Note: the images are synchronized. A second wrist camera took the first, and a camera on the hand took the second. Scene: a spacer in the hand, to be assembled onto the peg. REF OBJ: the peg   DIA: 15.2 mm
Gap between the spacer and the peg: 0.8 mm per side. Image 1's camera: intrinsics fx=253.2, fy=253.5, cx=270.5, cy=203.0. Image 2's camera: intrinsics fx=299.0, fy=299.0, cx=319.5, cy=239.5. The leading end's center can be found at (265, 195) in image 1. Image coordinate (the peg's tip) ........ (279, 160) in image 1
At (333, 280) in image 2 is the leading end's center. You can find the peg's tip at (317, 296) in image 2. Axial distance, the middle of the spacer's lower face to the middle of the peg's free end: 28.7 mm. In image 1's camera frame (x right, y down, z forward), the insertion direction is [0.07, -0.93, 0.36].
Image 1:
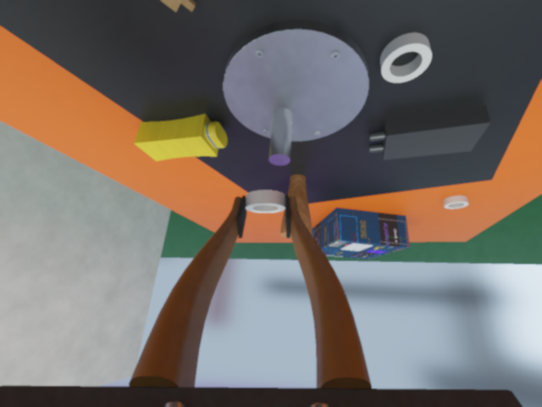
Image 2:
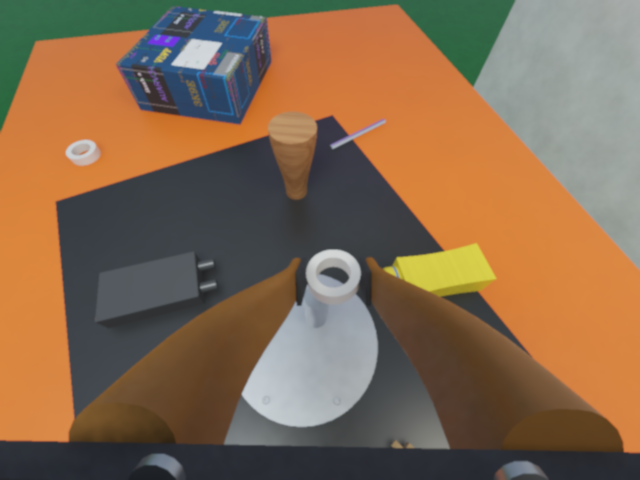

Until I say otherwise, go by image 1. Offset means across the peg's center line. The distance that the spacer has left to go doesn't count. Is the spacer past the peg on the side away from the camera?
No

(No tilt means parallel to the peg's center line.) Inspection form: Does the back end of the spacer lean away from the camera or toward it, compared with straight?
The back end leans 6° away from the camera.

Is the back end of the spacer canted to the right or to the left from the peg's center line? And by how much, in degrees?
4 degrees right

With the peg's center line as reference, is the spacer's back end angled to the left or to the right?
right
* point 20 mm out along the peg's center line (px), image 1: (277, 185)
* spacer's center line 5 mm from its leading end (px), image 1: (265, 203)
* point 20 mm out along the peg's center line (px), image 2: (317, 283)
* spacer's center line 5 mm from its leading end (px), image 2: (333, 275)
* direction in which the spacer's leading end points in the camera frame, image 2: [0.04, 0.60, 0.80]
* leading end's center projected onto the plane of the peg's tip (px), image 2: (330, 300)
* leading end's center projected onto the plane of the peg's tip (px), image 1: (268, 157)
